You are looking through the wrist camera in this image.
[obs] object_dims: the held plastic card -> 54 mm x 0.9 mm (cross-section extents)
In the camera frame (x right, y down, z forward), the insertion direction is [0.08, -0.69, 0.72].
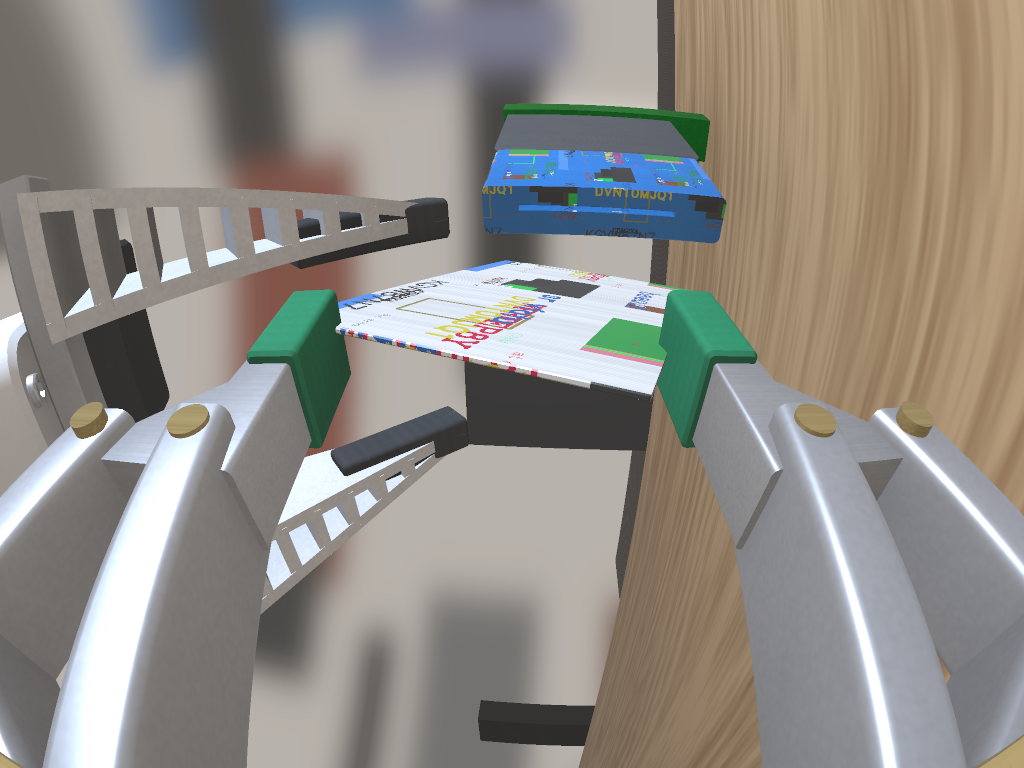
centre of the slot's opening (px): (597, 209)
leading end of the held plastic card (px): (594, 274)
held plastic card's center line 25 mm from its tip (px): (569, 286)
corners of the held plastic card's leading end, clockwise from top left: (510, 260), (684, 289), (684, 292), (510, 263)
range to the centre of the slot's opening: 17.8 cm
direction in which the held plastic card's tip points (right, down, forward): [0.38, -0.31, 0.87]
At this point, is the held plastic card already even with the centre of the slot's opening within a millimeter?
no
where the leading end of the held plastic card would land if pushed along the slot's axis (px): (587, 215)
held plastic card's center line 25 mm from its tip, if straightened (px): (599, 328)
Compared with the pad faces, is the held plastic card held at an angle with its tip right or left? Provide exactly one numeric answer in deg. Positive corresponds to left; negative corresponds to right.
-24
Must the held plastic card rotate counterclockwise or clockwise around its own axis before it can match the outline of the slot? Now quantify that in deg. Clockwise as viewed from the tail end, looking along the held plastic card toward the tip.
counterclockwise, 1°
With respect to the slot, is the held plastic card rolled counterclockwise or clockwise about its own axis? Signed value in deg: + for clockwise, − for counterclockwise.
+1
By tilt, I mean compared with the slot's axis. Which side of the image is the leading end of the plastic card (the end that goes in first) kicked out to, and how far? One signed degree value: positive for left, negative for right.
-13°
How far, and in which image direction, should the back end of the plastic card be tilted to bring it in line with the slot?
13° to the right
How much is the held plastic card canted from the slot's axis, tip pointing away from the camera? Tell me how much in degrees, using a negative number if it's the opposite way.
+27
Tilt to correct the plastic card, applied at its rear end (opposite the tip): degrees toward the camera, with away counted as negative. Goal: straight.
-27°
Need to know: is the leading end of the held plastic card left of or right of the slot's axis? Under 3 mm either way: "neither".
left
